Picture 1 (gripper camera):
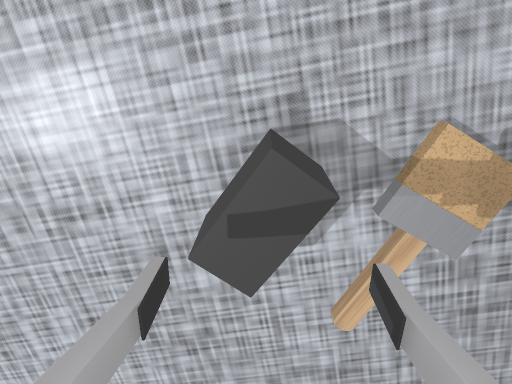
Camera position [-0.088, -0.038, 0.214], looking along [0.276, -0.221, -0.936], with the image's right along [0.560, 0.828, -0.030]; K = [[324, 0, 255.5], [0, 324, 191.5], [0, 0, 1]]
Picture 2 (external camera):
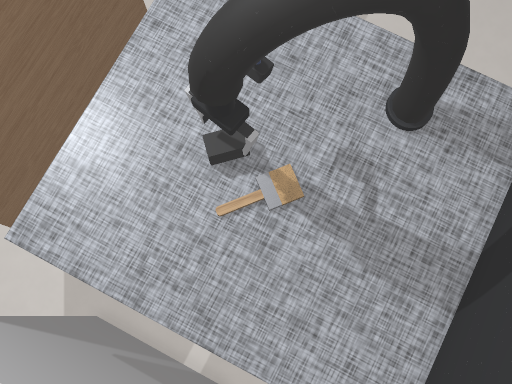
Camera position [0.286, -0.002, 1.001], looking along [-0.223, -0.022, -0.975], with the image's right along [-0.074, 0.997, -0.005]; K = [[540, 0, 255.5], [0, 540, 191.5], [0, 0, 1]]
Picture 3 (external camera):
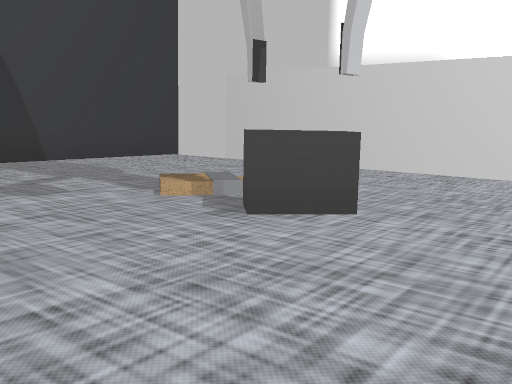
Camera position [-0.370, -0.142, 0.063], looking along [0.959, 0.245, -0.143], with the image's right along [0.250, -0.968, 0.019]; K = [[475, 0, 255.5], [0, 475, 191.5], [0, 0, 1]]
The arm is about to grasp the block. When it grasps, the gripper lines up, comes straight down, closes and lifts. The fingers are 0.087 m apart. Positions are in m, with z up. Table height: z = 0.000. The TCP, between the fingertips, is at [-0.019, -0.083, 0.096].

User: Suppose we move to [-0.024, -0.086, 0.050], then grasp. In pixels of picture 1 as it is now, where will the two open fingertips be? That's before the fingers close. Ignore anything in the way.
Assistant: [180, 219] and [335, 224]

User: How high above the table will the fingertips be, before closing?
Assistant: 0.050 m

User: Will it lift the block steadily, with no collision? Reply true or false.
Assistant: true
